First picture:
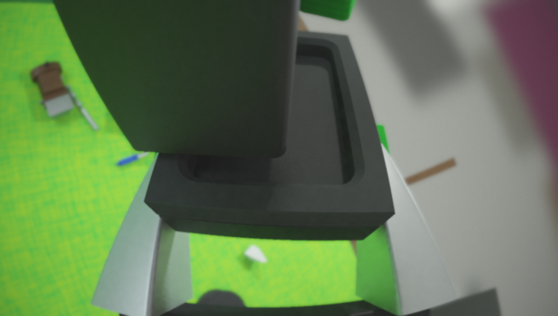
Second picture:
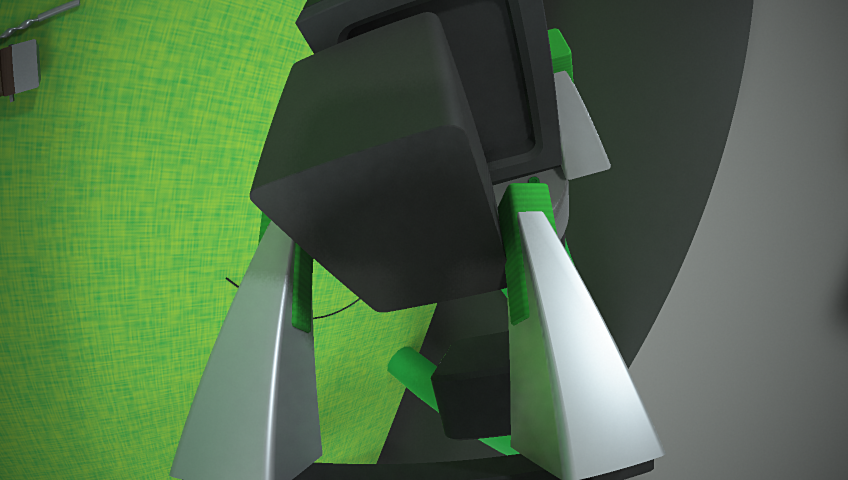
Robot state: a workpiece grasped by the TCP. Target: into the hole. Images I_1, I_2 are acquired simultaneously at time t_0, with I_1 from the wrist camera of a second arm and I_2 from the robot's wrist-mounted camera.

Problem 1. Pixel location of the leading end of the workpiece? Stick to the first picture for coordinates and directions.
(222, 74)

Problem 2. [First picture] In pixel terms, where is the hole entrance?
(275, 88)

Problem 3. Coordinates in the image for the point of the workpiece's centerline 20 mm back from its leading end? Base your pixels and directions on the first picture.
(213, 11)

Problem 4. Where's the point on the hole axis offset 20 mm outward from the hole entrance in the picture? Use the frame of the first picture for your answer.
(277, 26)

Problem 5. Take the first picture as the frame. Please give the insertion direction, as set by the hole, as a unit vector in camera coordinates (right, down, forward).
[-0.03, 0.57, 0.82]

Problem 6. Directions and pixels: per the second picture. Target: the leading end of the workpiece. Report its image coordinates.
(400, 121)

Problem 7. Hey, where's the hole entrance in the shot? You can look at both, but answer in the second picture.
(455, 101)

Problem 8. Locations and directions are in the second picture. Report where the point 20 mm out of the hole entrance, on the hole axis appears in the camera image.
(465, 150)

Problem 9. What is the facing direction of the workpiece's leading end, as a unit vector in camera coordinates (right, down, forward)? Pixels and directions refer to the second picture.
[-0.07, -0.82, 0.57]

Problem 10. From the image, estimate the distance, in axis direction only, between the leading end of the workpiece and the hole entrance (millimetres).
3.6 mm

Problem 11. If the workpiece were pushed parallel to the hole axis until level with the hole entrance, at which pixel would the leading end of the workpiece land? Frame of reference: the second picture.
(400, 113)

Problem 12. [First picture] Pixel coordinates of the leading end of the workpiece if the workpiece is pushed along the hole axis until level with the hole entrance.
(224, 83)

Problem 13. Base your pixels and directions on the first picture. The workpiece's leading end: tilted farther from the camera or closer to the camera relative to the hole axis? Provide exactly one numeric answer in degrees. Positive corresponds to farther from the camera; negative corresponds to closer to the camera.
0

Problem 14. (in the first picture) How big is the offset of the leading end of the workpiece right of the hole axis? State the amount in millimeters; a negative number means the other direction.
-15.0

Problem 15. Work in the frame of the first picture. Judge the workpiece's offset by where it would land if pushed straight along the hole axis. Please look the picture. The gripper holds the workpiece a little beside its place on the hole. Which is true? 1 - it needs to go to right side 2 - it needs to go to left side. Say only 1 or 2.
1

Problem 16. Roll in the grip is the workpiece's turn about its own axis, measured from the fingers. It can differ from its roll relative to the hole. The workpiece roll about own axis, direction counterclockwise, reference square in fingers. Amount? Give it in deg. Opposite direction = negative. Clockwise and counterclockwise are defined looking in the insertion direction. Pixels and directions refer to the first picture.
20

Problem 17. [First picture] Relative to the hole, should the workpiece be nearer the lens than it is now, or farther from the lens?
Nearer

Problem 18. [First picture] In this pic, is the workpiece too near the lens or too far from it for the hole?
Too far
